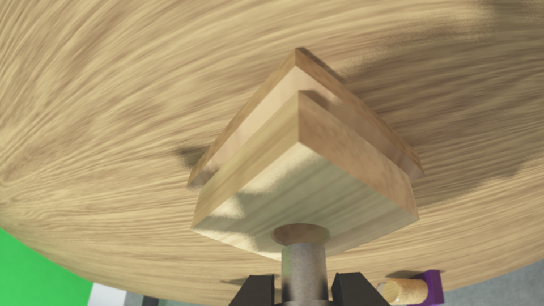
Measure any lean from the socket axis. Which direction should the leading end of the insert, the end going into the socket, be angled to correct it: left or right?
right
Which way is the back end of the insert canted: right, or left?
It's canted right.
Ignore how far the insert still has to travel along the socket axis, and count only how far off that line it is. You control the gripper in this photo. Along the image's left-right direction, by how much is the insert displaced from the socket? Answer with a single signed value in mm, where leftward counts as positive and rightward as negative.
-1 mm
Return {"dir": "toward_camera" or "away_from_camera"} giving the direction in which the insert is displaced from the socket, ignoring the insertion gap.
{"dir": "away_from_camera"}
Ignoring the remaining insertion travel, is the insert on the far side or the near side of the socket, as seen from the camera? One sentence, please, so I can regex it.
It is on the far side.
